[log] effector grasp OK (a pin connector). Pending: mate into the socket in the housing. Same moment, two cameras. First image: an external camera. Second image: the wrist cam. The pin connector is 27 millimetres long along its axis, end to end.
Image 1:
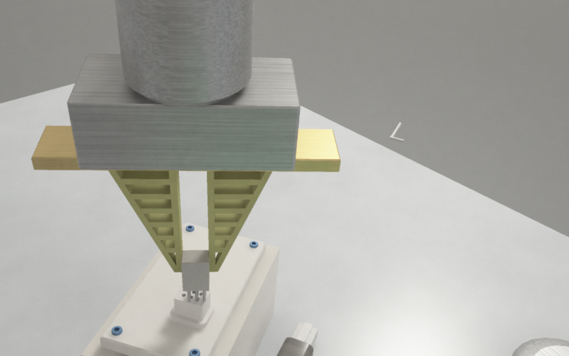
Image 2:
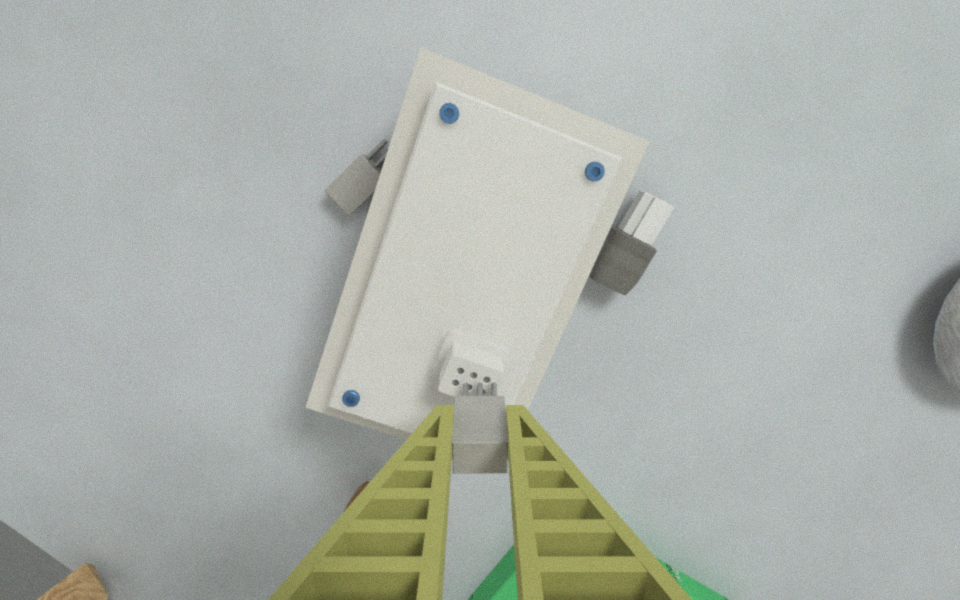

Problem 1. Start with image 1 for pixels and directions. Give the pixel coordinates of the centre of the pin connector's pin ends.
(197, 297)
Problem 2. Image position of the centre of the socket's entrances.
(192, 294)
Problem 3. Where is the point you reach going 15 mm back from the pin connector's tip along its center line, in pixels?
(196, 274)
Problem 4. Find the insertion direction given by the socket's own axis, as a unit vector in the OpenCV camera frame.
[-0.08, 0.83, 0.55]
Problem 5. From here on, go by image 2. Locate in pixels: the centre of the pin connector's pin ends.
(480, 390)
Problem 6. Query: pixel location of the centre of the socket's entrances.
(471, 381)
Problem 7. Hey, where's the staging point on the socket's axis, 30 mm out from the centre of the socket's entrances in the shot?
(471, 448)
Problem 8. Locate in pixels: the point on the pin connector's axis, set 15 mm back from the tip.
(480, 425)
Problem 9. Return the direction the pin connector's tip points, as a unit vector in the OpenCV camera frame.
[0.00, -0.37, 0.93]
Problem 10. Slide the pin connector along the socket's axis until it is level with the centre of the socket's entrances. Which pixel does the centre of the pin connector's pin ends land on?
(479, 390)
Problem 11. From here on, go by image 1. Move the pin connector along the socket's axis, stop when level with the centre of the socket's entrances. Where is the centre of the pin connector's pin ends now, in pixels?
(197, 298)
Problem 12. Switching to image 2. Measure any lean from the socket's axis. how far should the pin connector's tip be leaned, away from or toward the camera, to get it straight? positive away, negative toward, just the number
+4°
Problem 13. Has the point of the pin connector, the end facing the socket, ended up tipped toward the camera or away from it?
Toward the camera
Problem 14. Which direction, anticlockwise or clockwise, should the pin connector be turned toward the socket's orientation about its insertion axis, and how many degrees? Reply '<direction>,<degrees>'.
clockwise,21
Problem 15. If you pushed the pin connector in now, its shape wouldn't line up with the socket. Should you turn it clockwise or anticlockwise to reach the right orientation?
Turn it clockwise.
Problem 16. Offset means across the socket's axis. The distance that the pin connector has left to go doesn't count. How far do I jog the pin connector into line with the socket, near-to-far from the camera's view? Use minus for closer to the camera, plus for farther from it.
-2 mm
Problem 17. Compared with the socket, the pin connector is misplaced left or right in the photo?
Right
